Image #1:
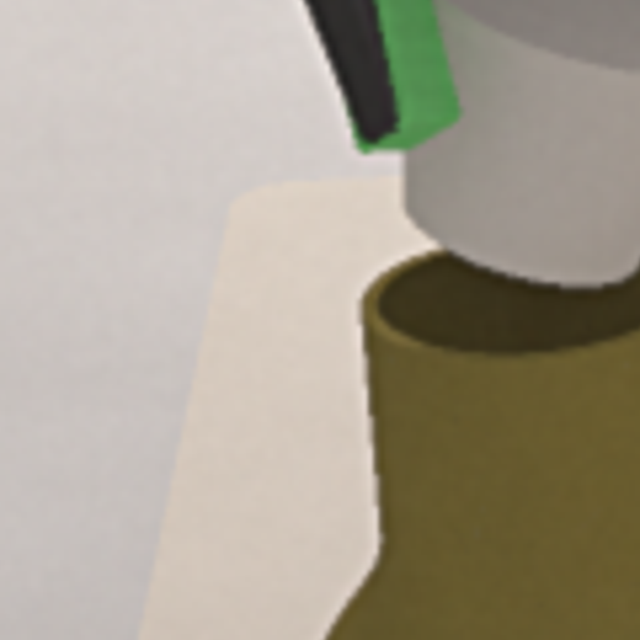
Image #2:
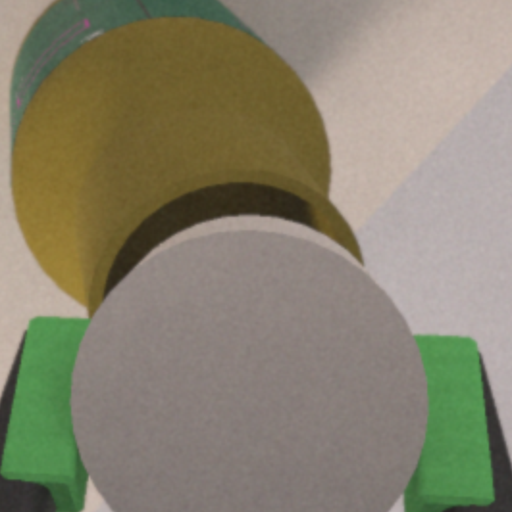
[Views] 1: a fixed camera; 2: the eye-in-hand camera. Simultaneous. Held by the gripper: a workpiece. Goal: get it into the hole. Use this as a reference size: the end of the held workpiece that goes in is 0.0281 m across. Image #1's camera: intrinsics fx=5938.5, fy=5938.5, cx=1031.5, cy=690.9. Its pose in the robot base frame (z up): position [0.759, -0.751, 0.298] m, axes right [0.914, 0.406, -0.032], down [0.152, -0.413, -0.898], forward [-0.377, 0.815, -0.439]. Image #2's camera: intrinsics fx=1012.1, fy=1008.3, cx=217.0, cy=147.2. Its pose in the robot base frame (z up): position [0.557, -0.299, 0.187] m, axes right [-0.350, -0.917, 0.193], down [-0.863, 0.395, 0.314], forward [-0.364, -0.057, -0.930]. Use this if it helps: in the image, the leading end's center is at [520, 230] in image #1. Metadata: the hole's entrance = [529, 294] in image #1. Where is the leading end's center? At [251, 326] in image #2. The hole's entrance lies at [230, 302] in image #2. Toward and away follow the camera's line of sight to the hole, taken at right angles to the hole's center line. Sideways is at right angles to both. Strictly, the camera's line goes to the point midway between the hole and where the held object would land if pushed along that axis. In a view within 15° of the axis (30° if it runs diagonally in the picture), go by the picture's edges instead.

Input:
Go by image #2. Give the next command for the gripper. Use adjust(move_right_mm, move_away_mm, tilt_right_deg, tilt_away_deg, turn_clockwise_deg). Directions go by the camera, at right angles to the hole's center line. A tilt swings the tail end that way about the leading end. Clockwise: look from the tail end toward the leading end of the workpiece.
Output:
adjust(-0.9, 0.1, 8, 17, 0)
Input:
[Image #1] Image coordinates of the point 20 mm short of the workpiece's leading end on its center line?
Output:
[575, 34]
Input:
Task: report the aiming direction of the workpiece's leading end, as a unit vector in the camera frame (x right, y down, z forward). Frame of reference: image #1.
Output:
[-0.28, 0.87, 0.41]
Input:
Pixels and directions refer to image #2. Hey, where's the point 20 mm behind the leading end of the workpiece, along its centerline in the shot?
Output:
[248, 393]
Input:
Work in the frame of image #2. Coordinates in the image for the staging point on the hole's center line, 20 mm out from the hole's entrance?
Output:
[274, 399]
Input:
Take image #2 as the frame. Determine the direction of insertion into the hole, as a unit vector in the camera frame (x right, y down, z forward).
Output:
[-0.19, -0.31, 0.93]
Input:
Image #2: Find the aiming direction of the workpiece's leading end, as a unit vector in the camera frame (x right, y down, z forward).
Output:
[0.05, -0.11, 0.99]
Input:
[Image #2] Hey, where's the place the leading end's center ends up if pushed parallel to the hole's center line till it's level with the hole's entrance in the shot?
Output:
[237, 298]
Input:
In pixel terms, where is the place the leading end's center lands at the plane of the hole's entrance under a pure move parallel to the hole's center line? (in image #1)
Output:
[525, 298]
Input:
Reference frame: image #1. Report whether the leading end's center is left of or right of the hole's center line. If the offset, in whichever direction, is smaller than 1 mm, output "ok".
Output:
ok
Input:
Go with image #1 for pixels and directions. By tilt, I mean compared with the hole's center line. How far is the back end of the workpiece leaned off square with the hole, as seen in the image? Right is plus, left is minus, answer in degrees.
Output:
18°
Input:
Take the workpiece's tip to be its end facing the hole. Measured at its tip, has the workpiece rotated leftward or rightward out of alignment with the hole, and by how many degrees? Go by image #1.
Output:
Leftward, 18°
